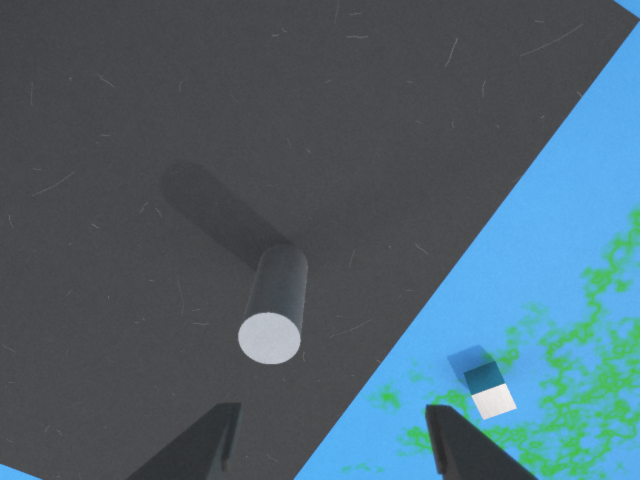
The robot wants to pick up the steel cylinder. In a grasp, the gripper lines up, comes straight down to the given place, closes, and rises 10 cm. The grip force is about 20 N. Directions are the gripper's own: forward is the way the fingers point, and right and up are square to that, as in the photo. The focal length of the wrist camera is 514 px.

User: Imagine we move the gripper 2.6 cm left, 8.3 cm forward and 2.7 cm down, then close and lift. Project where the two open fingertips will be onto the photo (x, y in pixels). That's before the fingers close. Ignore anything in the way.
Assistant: [218, 316] and [326, 316]

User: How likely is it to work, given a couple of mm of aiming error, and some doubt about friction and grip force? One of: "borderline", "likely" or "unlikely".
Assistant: unlikely

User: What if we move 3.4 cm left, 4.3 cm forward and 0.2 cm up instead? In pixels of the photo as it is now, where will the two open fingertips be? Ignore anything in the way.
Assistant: [159, 310] and [298, 310]

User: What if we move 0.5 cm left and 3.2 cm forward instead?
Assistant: [242, 333] and [390, 334]
